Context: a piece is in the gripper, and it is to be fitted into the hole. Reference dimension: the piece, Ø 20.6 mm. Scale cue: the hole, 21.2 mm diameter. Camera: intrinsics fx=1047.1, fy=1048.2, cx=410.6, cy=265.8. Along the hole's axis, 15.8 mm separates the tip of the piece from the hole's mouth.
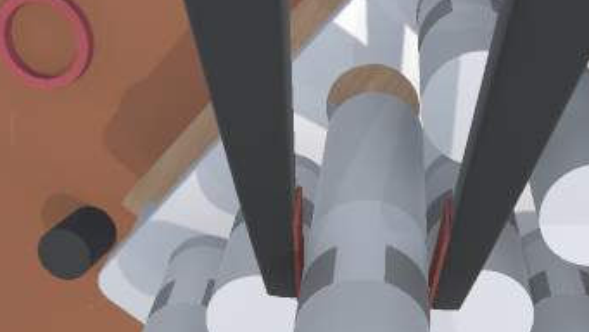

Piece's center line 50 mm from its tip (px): (367, 251)
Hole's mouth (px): (372, 108)
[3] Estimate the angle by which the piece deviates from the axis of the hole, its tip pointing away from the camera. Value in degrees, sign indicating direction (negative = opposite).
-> -1
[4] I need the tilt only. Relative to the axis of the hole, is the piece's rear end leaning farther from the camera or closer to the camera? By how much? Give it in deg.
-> Farther, 1°
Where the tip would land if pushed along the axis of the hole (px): (377, 109)
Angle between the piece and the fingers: 54°
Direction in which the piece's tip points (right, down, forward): [0.00, -0.51, 0.86]
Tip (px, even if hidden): (375, 136)
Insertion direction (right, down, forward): [0.00, -0.50, 0.87]
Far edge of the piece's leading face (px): (372, 175)
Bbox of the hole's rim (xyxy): [326, 64, 419, 151]
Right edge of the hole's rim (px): (419, 112)
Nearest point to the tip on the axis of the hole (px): (370, 135)
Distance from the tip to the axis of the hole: 0.0009 m
